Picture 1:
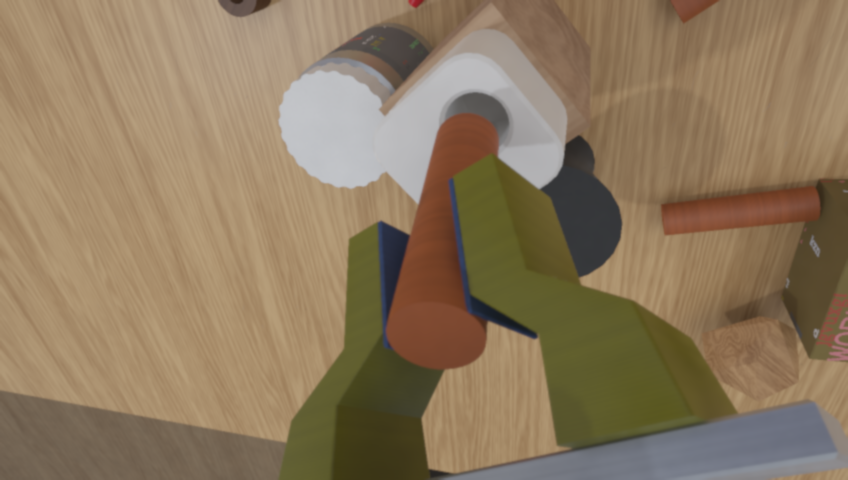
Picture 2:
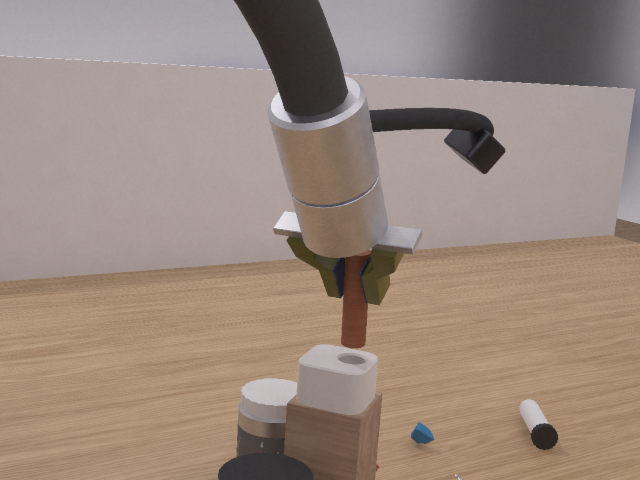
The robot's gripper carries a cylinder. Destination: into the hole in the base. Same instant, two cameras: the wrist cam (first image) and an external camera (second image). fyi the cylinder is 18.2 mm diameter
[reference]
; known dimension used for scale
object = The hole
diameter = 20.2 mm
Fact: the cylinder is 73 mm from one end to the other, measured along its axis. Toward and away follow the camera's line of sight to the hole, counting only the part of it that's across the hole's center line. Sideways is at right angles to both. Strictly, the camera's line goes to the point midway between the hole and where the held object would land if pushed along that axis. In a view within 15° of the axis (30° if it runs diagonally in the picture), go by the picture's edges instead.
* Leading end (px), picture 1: (467, 142)
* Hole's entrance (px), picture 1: (475, 126)
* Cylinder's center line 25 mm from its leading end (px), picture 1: (459, 190)
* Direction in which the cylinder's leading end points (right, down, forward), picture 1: [0.13, -0.62, 0.77]
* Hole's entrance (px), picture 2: (352, 358)
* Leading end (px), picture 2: (353, 342)
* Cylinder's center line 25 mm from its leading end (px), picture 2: (355, 312)
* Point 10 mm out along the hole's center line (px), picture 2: (353, 345)
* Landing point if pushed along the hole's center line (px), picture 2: (352, 358)
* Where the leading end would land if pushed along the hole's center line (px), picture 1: (474, 126)

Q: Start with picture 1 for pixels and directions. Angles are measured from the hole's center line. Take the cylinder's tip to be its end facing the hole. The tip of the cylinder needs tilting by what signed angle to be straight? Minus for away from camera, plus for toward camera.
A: -2°

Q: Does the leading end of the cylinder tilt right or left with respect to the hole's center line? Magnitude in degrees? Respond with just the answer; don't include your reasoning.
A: 8° left

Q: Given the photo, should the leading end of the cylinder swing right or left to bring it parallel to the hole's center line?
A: Right

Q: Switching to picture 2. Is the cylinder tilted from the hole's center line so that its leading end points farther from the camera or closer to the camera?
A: Farther

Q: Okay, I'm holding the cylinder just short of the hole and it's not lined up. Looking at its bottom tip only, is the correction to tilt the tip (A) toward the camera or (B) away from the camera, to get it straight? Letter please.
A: A
